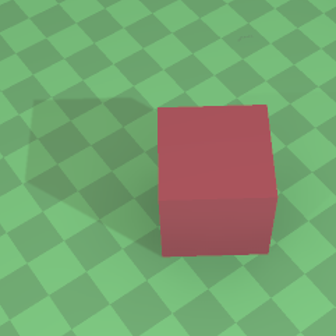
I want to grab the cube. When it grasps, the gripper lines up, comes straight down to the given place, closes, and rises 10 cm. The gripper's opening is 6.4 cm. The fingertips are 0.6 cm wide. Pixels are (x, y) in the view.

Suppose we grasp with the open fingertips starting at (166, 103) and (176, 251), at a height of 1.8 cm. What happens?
It's held firmly, and lifts cleanly.
